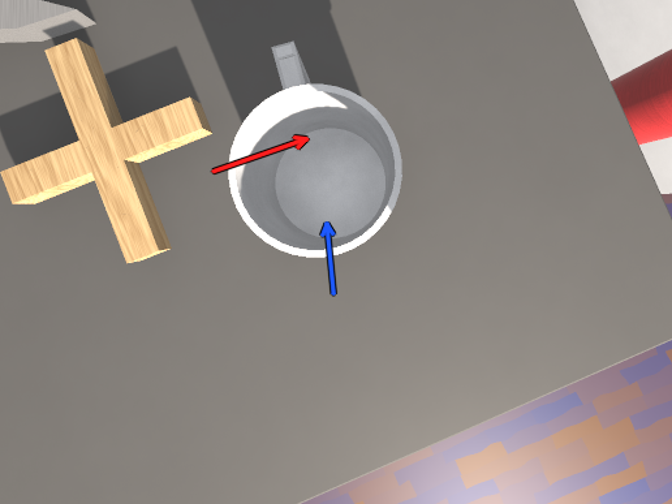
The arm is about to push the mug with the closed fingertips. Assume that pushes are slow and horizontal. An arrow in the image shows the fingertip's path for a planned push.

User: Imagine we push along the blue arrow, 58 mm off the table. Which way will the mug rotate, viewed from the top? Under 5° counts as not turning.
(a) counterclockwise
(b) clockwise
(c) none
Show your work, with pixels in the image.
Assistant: The push goes from [333, 293] to [326, 224].
In the image, it goes mostly up.
The center of mass is at [323, 169].
The push's line passes through the center of mass.
Pushing up, through the center of mass, slides it with almost no turn.
Answer: c
